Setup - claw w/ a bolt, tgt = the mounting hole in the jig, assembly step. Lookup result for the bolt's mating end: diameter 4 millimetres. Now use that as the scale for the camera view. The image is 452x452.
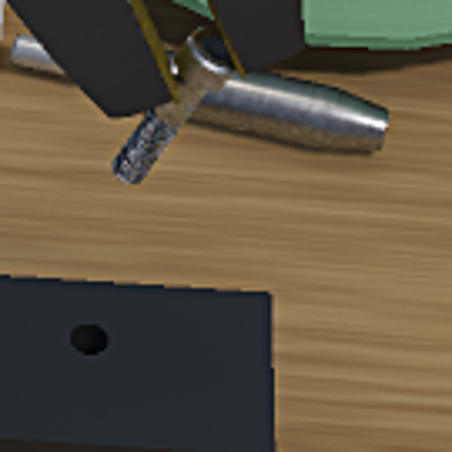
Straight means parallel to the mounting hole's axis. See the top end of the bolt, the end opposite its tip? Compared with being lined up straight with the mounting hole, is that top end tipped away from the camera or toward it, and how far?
Away from the camera, 4.6 degrees.

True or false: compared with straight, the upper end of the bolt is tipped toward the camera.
False

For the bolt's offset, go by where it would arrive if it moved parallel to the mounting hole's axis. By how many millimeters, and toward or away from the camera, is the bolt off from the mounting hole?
2.0 mm toward the camera.

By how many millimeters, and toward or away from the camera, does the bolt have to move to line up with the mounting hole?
2.0 mm away from the camera.

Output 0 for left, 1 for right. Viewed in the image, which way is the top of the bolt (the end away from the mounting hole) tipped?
1

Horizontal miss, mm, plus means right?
1.8 mm

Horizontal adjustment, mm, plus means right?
-1.8 mm
